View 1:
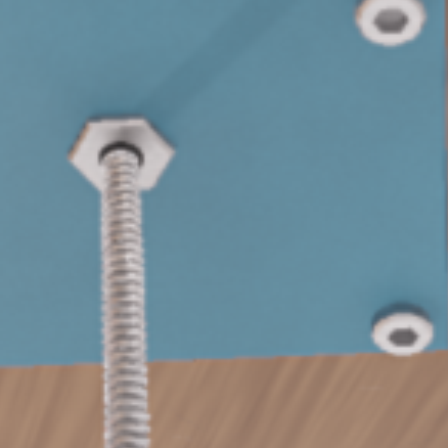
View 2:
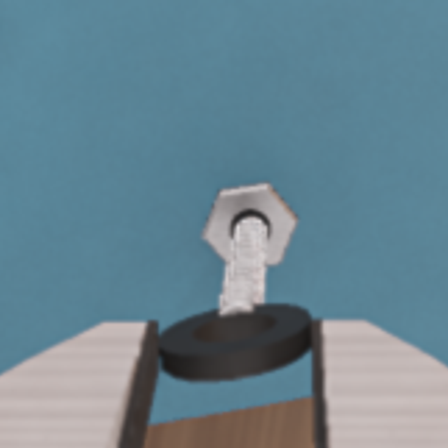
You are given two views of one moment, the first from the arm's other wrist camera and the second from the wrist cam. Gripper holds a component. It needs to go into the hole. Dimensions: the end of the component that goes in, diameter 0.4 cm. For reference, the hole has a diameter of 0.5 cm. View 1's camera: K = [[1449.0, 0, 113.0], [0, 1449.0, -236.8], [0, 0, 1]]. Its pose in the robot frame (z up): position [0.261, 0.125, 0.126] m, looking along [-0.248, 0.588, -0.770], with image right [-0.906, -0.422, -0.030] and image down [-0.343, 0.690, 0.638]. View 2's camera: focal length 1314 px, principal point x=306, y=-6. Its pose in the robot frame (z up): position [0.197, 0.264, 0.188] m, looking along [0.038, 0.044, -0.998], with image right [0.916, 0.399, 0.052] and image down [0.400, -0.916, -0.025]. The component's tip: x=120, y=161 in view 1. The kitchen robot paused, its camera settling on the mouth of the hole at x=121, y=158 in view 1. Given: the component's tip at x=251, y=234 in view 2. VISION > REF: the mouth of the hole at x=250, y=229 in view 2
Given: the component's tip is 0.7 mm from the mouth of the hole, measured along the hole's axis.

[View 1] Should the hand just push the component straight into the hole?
Not yet. Swing the component's back end 4° left and 5° towards the camera, pivoting on its leading end. Then push it straight in.
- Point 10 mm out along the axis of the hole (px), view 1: x=116, y=232
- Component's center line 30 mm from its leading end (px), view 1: x=126, y=435
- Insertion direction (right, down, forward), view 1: [0.05, -0.50, 0.86]
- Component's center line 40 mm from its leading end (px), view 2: x=235, y=343
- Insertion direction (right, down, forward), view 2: [-0.08, -0.14, 0.99]
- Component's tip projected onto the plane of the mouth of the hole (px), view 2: x=251, y=232
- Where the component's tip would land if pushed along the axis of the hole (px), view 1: x=120, y=156
